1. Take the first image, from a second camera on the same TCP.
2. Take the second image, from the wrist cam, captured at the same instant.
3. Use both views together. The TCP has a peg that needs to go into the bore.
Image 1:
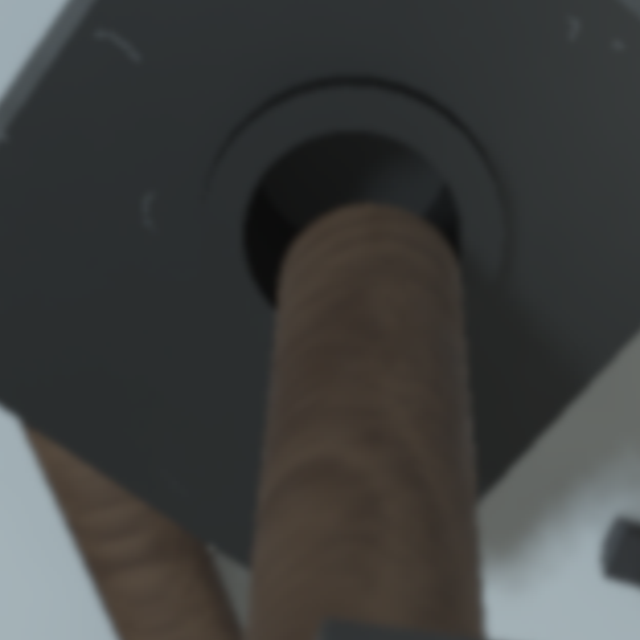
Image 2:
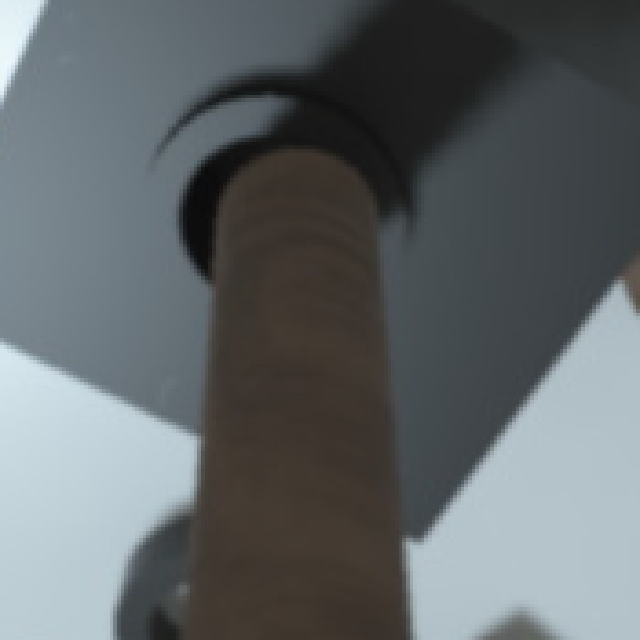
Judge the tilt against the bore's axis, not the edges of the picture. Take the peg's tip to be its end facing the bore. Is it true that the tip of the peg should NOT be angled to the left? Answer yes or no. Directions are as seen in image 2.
yes
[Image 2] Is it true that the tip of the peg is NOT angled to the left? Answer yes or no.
no
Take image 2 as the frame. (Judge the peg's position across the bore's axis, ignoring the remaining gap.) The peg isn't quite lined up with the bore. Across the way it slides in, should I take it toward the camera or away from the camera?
away
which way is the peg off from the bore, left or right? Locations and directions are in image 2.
right
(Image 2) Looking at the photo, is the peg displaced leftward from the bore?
No
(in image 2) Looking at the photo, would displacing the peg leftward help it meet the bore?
Yes
